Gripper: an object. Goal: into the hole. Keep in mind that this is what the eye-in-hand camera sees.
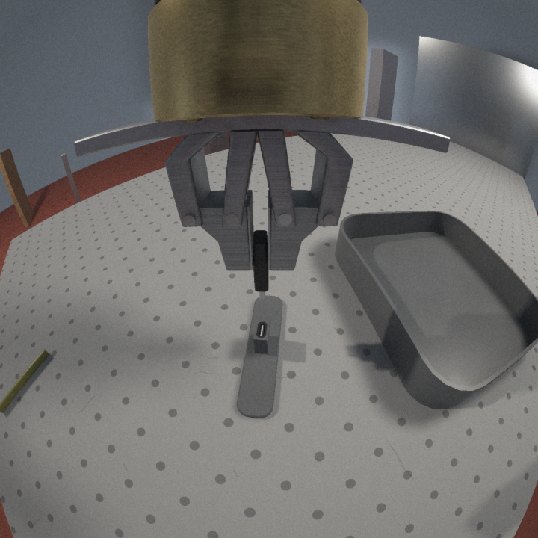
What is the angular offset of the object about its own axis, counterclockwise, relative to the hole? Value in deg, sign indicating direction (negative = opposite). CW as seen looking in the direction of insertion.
6

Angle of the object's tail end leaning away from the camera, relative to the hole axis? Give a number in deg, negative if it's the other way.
1

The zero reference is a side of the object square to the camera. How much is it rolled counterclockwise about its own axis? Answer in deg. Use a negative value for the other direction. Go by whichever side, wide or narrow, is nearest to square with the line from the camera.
-3

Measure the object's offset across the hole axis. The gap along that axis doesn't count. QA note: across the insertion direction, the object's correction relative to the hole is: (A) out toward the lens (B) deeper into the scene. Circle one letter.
A

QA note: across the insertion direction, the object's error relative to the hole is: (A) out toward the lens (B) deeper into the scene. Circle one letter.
B

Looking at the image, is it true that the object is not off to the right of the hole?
No

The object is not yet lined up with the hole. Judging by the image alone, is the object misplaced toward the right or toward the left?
Toward the right
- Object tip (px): (262, 293)
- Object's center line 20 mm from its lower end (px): (261, 261)
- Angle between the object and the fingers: 2°
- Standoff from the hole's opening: 23.5 mm
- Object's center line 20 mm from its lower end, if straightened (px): (261, 262)
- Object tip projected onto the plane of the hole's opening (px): (263, 322)
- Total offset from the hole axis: 5.1 mm
